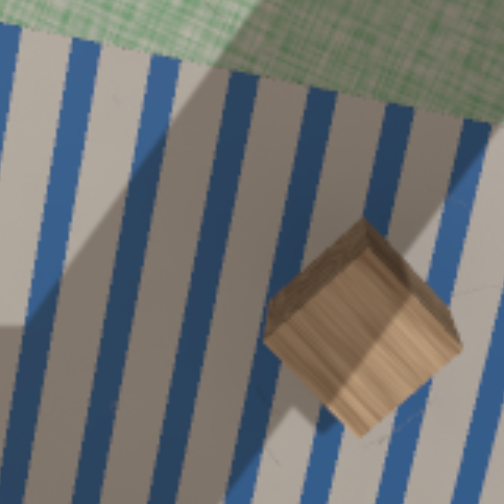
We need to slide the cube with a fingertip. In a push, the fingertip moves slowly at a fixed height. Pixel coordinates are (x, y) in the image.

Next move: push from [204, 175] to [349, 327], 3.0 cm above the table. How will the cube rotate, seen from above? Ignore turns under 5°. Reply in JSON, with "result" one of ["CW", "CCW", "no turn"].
{"result": "no turn"}
